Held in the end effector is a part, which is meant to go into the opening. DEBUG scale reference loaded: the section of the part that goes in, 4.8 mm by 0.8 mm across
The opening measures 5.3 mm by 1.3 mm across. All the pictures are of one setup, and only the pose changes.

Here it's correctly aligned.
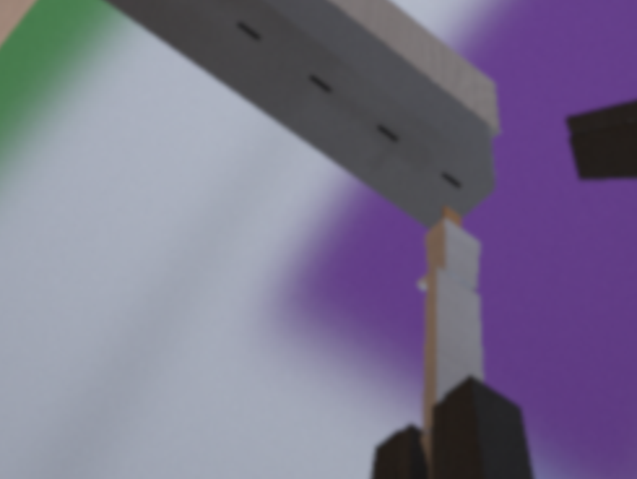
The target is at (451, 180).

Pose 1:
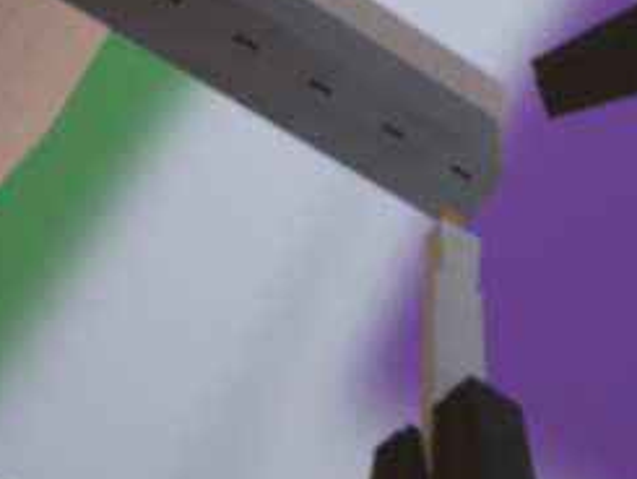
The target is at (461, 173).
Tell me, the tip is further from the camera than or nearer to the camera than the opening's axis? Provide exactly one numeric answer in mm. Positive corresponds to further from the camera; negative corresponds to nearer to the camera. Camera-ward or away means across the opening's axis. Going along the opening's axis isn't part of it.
1

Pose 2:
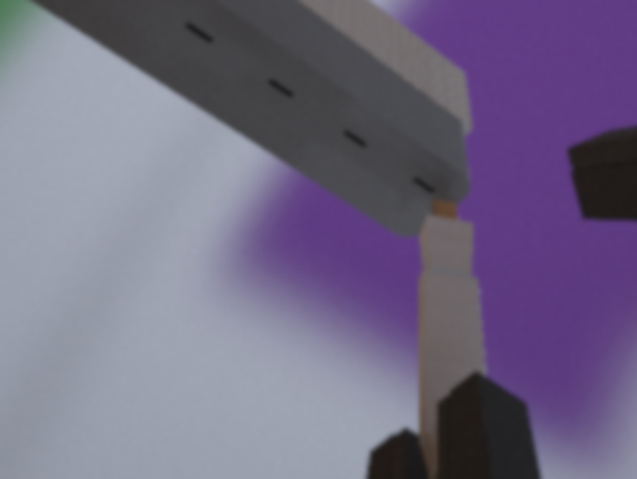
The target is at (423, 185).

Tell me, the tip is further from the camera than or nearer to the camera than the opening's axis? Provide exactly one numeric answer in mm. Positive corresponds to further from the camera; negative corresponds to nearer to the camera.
4

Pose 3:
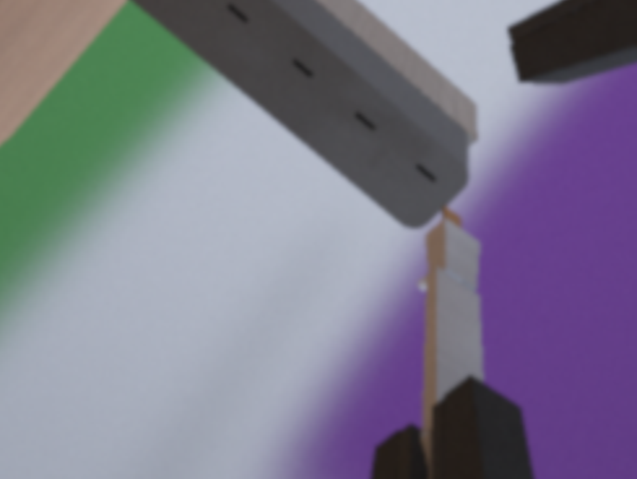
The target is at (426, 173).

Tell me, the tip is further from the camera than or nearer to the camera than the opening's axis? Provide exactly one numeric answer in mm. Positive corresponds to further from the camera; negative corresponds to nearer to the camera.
0

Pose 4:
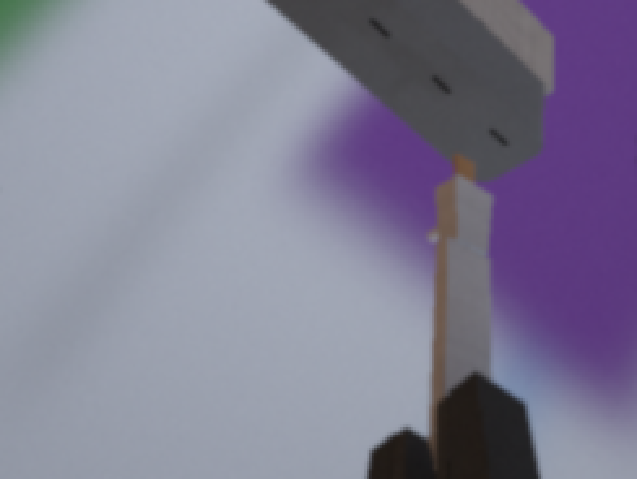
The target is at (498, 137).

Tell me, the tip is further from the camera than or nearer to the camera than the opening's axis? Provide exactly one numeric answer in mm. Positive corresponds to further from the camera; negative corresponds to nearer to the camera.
-6

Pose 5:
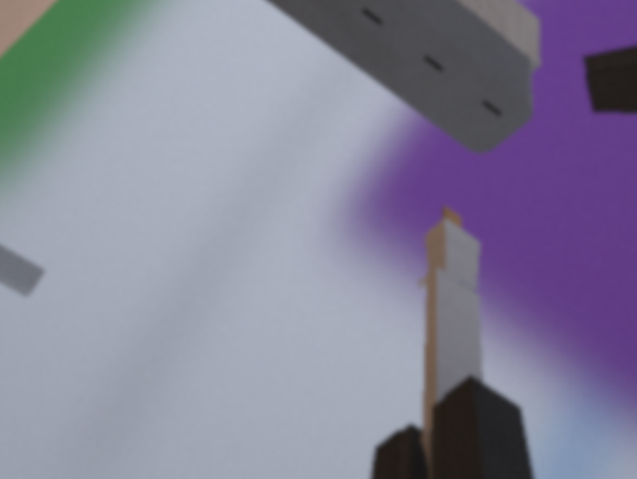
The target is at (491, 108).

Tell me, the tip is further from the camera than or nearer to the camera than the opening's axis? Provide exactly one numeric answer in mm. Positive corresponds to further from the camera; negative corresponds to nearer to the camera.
4
